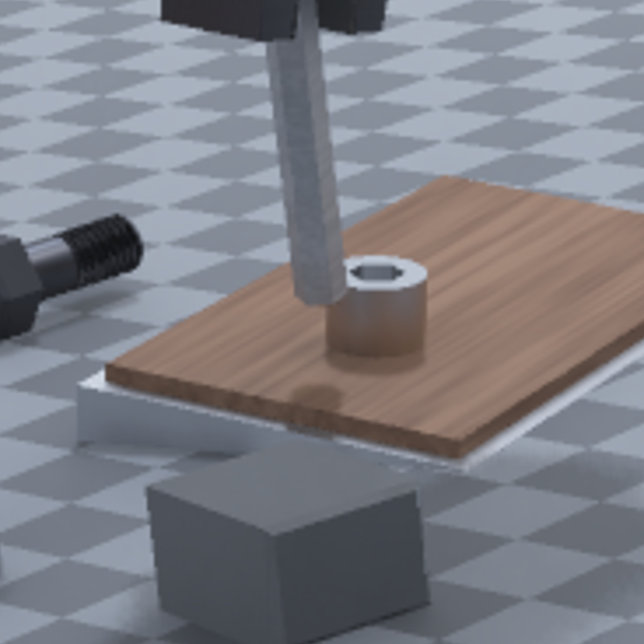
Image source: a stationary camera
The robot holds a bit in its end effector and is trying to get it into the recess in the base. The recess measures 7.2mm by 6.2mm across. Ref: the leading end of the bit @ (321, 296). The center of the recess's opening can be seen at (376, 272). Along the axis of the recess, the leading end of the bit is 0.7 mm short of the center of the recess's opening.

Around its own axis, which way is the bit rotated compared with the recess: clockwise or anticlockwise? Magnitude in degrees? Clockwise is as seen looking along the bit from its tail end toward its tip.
Hard to tell from this view: somewhere between 28° clockwise and 3° anticlockwise. I'd look again from closer, or from another side.
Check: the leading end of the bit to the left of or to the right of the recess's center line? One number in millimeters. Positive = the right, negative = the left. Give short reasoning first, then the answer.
Tip at (321, 296), recess at (376, 272)
Gap along the axis ≈ 0.7 mm
Pushed straight in, it lands at (321, 302)
Its miss has a component of 54.7 px to the left
Scale that way ≈ 8.36 px/mm
Offset = 54.7 / 8.36 = 6.5 mm
Final answer: -6.5
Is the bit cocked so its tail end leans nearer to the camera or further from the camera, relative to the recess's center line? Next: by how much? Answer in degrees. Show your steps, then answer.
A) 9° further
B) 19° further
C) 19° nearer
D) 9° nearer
If it were straight, the bit would be seen about 70° from end-on
It's seen about 61° from end-on
Its tail end leans 70 - 61 = 9° nearer to the camera, so its tip points further from the camera
Final answer: D
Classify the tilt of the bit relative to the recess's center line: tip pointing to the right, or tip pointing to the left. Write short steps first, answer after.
Tip at (321, 296)
30 mm back along its center line: (295, 70)
If it were straight, that would be at (324, 52)
The difference has a component of 28.4 px to the left
At about 8.64 px/mm, that's 28.4 / 8.64 = 3.3 mm
Its tail end leans asin(3.3 / 30) = 6° that way, so its tip points to the right
Final answer: Right
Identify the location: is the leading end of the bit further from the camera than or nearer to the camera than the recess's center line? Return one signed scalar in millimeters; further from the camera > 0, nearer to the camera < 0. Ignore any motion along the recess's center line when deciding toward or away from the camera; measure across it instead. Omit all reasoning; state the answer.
-10.8
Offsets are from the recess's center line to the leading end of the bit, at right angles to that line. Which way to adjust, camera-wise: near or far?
Far.
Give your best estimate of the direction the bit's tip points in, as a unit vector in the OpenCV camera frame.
[0.09, 0.82, 0.56]
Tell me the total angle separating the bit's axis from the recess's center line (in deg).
12°
